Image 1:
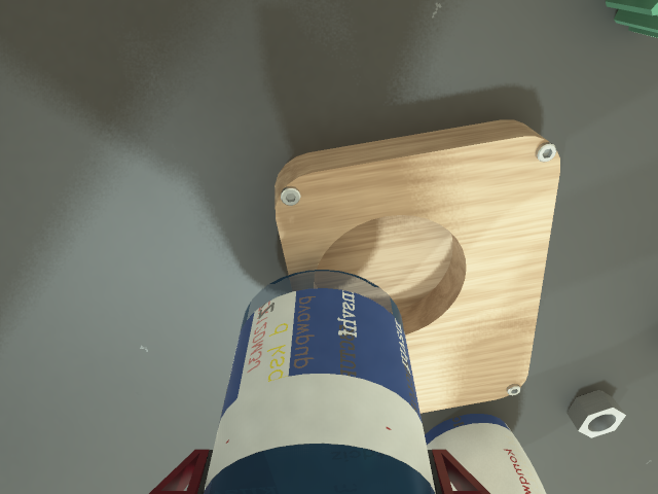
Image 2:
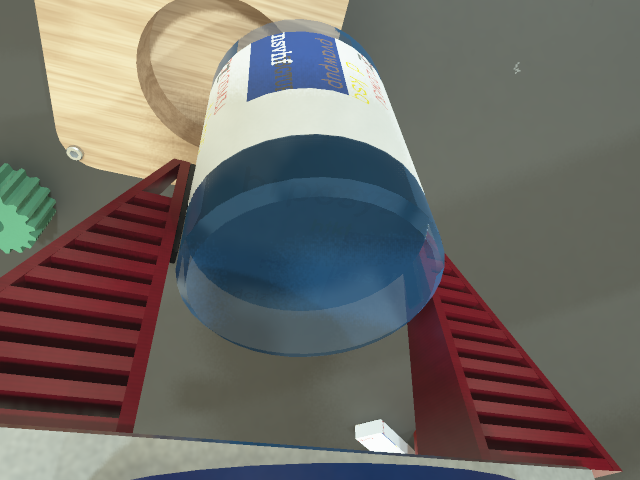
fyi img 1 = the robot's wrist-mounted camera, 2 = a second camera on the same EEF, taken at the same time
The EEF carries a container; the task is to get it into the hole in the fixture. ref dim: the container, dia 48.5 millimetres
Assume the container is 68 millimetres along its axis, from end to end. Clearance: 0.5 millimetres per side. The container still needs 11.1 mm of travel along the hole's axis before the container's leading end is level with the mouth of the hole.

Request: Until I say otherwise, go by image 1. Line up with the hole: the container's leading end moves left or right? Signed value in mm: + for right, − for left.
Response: 24.0

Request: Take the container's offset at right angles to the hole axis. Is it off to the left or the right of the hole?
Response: left

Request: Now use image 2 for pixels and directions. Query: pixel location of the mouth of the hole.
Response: (220, 83)

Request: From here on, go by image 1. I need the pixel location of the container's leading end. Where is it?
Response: (322, 329)

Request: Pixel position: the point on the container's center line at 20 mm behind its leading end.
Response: (321, 381)

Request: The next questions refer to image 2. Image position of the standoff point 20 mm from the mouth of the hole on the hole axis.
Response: (206, 114)

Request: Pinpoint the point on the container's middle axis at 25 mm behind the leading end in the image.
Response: (301, 155)

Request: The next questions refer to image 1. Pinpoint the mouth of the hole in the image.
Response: (390, 282)

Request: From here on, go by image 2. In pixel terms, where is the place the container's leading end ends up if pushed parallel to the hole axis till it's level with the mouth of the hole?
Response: (299, 88)

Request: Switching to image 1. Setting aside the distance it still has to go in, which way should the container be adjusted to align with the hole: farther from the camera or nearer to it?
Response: Nearer

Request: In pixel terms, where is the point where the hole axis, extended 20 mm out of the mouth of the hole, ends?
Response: (405, 325)

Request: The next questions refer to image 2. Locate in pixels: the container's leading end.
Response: (297, 105)

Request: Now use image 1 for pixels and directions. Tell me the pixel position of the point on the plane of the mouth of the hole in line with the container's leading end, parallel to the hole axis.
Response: (319, 305)

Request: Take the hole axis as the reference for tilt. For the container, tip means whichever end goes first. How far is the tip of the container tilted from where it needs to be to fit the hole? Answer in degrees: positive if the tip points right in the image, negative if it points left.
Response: +6°

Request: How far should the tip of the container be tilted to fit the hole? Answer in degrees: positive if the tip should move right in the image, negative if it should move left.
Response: -6°

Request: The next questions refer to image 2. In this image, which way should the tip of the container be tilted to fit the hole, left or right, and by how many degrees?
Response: Right, 6 degrees

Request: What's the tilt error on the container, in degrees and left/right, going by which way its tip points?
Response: 6° left
